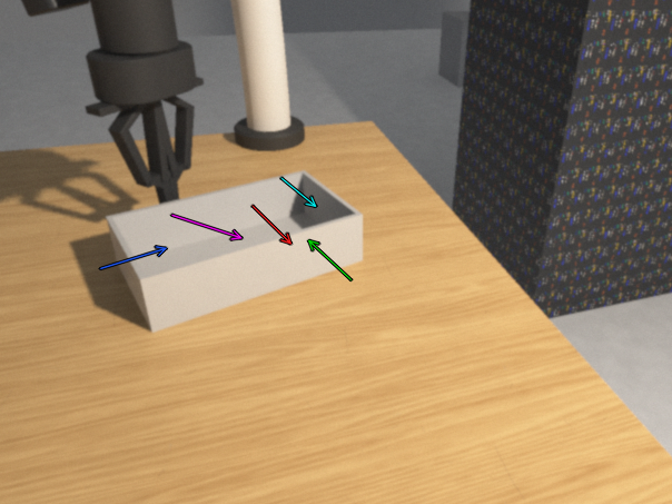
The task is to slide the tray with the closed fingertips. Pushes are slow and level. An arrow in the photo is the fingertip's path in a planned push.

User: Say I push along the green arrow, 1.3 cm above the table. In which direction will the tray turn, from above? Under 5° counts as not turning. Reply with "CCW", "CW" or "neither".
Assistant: CCW
